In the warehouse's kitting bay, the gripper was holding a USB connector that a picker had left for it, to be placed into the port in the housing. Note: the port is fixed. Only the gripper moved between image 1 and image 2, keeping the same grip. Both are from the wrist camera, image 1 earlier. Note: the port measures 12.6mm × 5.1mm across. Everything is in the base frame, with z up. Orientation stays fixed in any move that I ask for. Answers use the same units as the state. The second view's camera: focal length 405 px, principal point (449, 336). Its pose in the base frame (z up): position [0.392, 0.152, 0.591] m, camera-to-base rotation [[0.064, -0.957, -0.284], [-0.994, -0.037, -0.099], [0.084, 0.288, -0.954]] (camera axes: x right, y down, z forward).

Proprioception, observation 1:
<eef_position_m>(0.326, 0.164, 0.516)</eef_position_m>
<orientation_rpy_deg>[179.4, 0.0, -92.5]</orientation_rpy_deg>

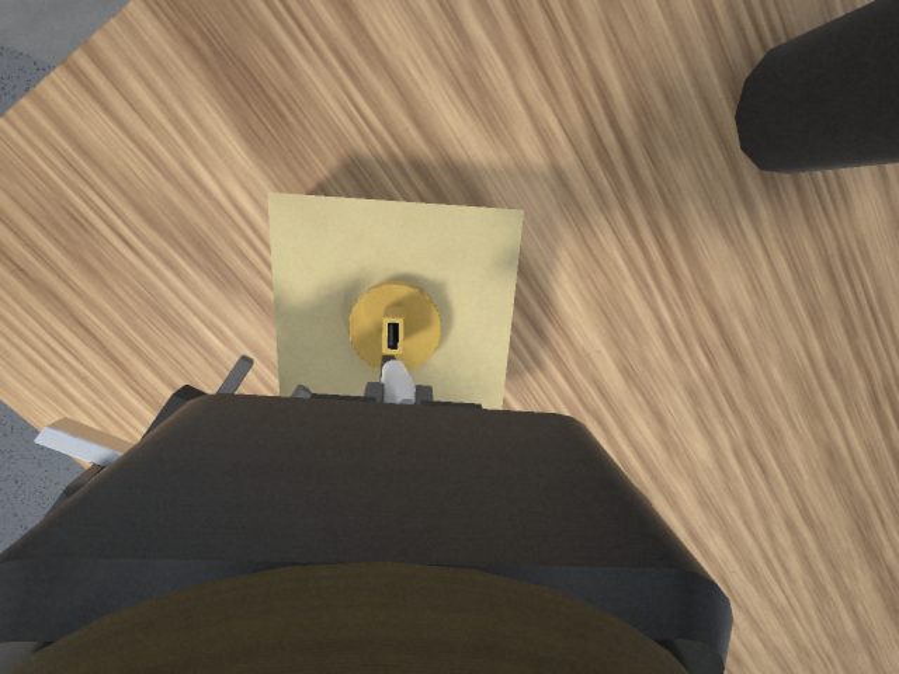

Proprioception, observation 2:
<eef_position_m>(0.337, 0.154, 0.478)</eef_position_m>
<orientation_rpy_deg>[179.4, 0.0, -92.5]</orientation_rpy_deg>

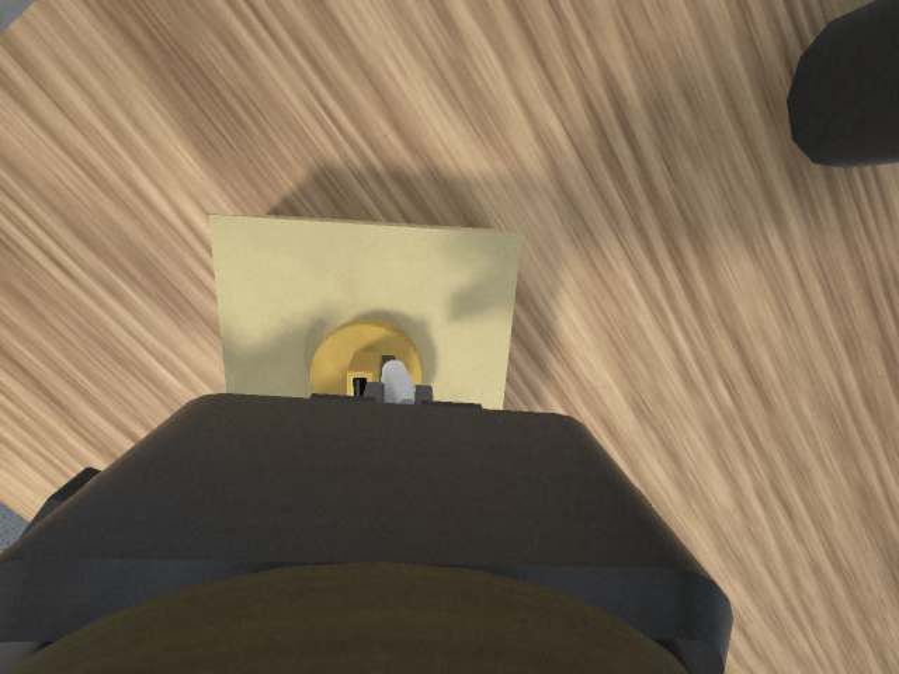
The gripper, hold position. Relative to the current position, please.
(0.000, 0.000, 0.000)
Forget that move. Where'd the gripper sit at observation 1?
(0.326, 0.164, 0.516)
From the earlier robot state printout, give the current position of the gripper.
(0.337, 0.154, 0.478)
